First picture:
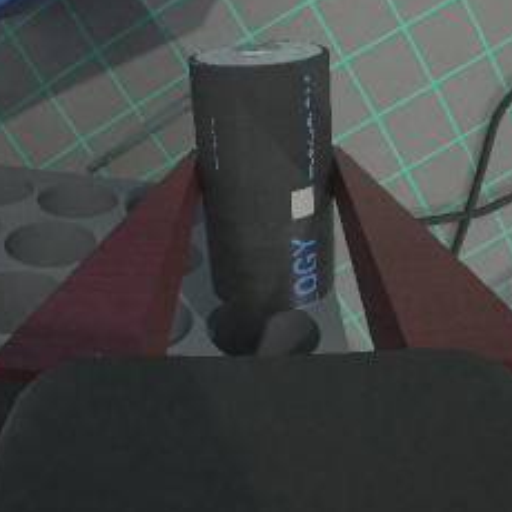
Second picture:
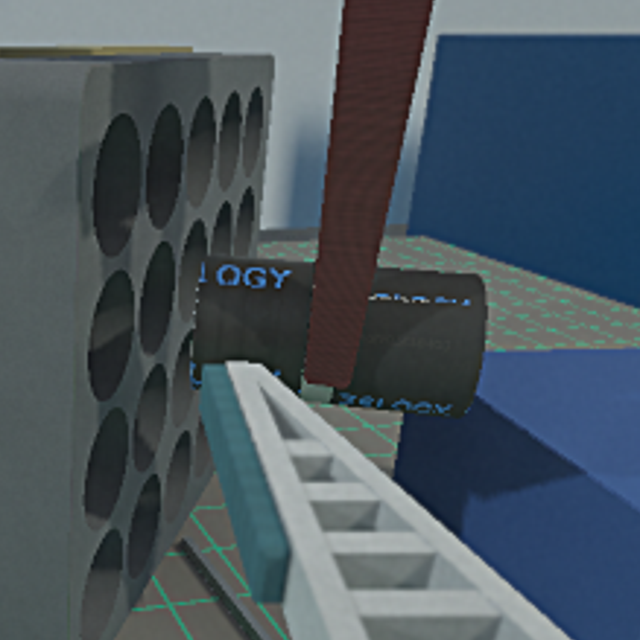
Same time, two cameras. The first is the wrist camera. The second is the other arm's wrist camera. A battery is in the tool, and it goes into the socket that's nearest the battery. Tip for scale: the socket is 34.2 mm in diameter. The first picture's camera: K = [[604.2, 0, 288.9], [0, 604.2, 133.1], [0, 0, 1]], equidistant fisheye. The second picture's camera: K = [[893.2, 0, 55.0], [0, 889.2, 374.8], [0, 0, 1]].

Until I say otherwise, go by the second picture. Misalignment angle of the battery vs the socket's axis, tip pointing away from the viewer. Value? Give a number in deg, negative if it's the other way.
-9
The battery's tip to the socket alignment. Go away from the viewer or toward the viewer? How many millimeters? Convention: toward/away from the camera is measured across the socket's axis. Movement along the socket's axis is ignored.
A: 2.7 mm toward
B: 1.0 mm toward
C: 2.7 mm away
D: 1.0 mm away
C
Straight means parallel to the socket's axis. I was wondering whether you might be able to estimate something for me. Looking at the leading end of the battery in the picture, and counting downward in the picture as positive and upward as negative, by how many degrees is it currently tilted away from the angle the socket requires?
+3°
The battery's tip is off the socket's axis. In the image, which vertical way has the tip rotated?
Down
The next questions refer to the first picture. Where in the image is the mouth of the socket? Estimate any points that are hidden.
[263, 329]
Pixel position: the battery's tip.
[273, 279]
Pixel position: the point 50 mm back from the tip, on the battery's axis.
[261, 97]
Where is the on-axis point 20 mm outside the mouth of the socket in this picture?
[270, 272]
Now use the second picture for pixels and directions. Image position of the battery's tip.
[198, 321]
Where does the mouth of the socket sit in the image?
[112, 336]
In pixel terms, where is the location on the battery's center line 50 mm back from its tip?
[417, 342]
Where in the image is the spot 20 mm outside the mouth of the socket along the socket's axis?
[189, 347]
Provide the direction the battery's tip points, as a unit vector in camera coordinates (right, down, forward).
[-0.97, -0.11, 0.22]
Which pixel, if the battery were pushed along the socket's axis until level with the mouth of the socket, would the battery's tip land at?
[113, 310]
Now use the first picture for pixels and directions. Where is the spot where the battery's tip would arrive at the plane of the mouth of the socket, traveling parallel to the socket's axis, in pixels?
[265, 343]
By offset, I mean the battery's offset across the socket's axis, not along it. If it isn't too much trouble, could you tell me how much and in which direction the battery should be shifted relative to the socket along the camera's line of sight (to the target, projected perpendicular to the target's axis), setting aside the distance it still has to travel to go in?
6.9 mm away from the camera
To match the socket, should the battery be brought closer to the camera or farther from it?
Farther
